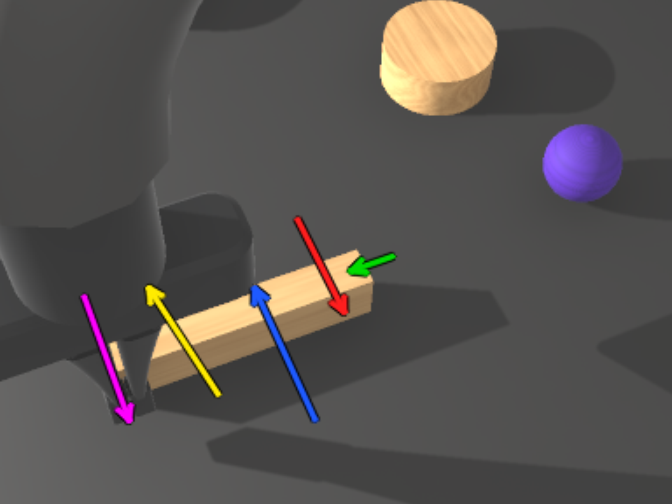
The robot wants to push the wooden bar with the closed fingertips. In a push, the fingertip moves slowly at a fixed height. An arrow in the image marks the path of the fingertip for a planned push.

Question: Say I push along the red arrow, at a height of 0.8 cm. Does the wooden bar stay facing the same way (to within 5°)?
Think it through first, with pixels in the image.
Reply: The push goes from [297, 219] to [344, 312].
In the image, it goes mostly down.
The center of mass is at [237, 325]. Projected to the push's height, it's at [238, 331].
The push's line passes right of the center of mass.
Pushing down, right of the center of mass, turns it clockwise.
Answer: No.
